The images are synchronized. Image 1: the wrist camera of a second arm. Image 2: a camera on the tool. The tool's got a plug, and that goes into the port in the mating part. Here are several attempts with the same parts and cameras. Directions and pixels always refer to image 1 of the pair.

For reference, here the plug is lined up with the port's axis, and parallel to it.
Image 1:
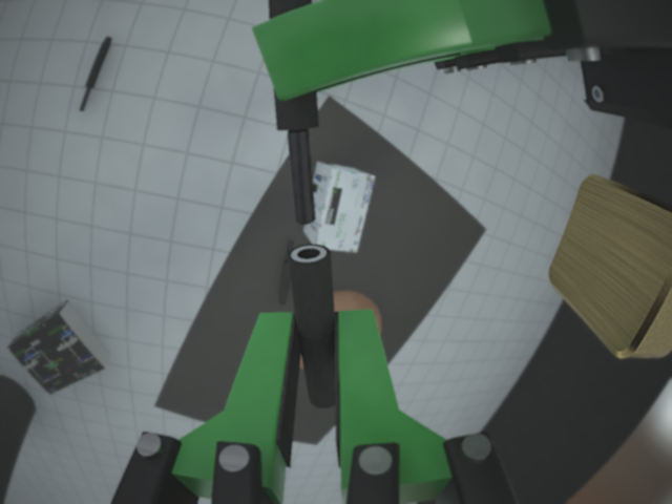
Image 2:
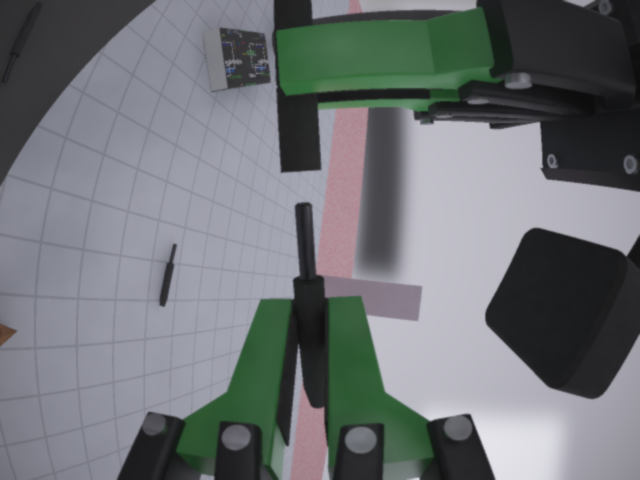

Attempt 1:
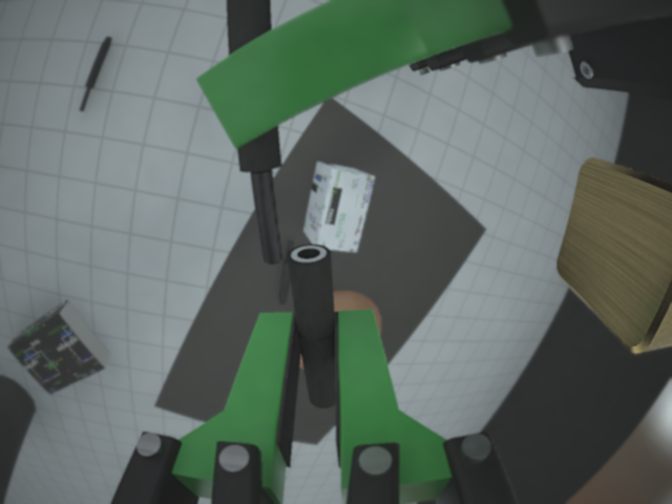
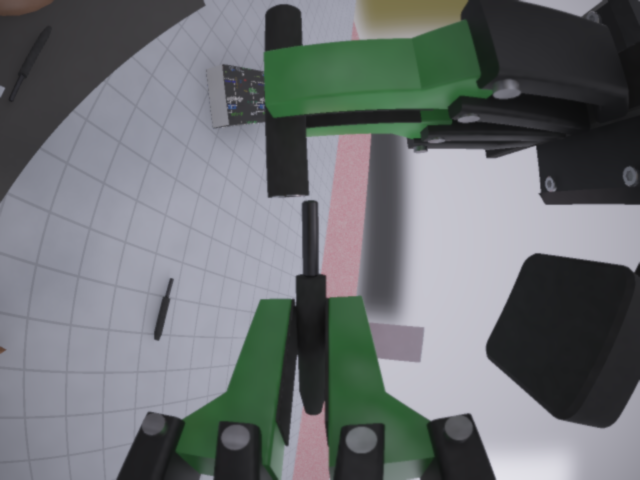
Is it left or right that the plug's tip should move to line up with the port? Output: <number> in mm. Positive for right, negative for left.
7
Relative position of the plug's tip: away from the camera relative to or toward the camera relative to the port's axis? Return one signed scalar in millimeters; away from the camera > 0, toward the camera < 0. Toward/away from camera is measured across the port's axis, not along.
-3
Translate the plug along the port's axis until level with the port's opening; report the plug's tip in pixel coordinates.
(273, 265)
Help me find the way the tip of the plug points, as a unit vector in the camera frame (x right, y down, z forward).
[0.05, 0.91, 0.42]

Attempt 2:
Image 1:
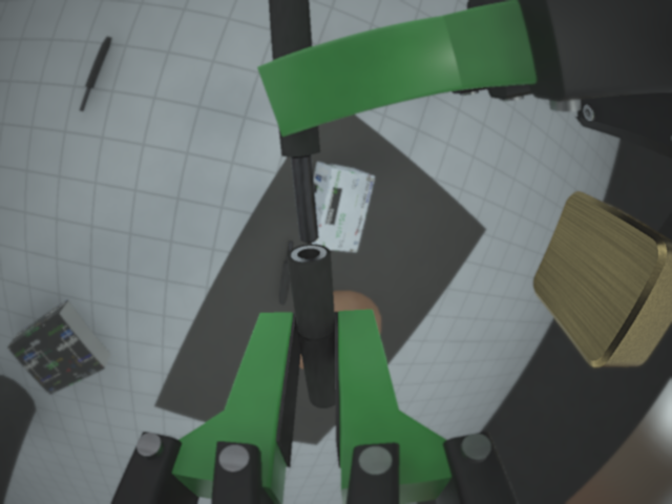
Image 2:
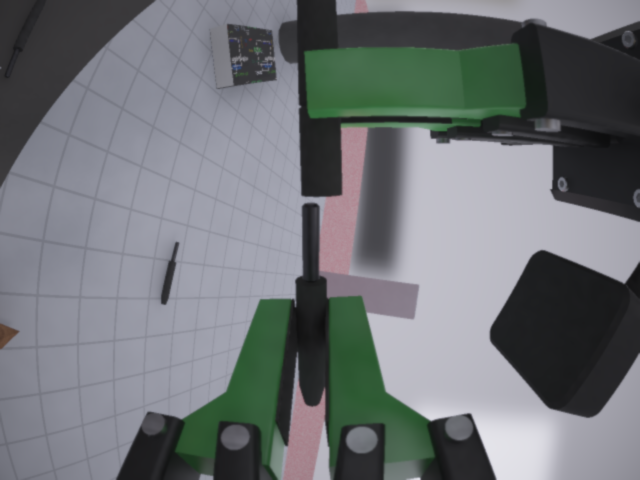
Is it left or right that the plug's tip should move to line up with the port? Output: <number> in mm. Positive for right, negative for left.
0
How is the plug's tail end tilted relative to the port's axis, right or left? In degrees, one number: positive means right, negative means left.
-1
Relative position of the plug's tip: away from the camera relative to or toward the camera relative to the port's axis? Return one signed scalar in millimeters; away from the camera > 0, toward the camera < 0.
2
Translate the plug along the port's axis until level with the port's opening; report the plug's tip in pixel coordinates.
(310, 248)
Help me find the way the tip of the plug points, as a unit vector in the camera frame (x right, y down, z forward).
[0.06, 0.90, 0.43]

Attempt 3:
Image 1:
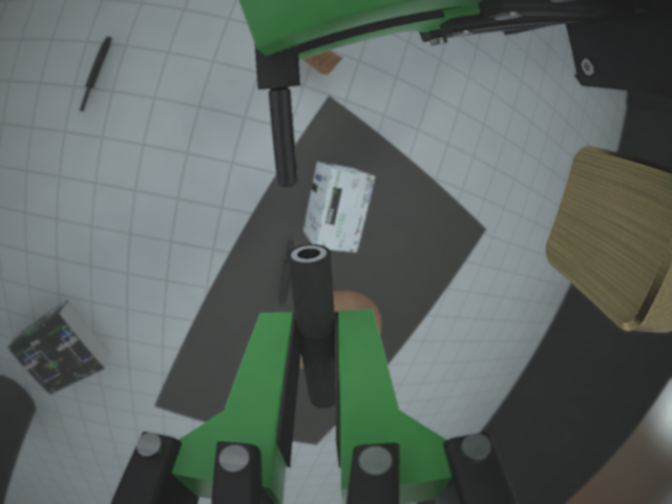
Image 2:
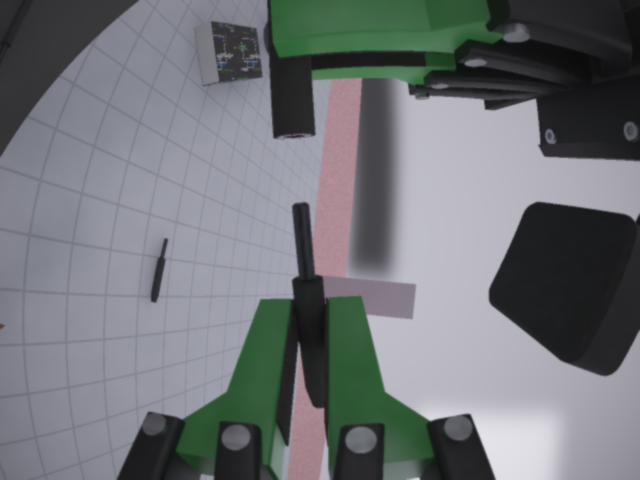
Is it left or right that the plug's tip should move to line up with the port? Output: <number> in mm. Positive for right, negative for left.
3
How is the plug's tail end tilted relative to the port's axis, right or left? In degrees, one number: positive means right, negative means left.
0
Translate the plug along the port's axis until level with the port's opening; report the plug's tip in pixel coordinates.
(295, 254)
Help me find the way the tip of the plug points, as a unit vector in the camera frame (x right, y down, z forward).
[0.05, 0.88, 0.47]

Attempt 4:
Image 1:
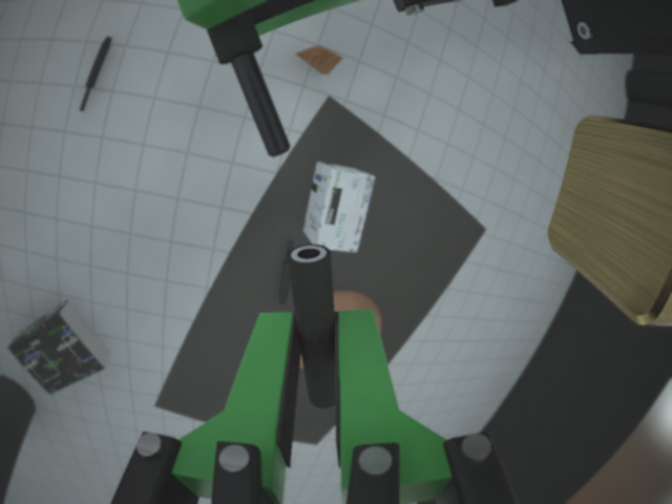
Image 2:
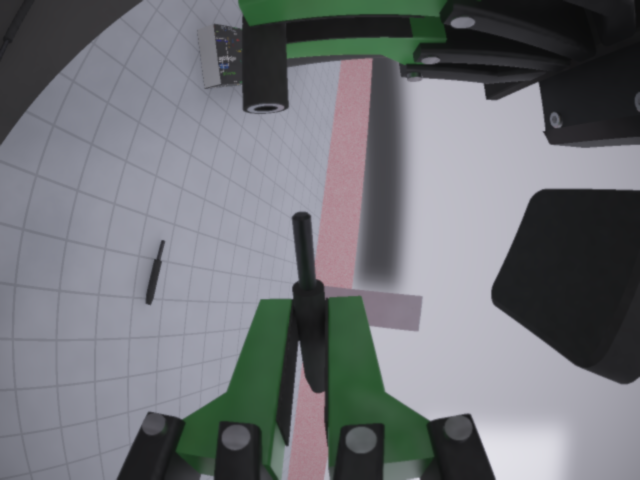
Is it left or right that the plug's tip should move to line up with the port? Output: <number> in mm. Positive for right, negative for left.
3
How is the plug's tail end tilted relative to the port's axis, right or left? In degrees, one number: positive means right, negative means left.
-16
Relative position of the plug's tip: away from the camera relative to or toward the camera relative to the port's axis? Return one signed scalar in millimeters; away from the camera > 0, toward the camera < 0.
-5
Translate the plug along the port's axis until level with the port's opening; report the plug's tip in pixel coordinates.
(293, 267)
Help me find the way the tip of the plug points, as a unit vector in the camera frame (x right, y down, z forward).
[0.33, 0.84, 0.43]
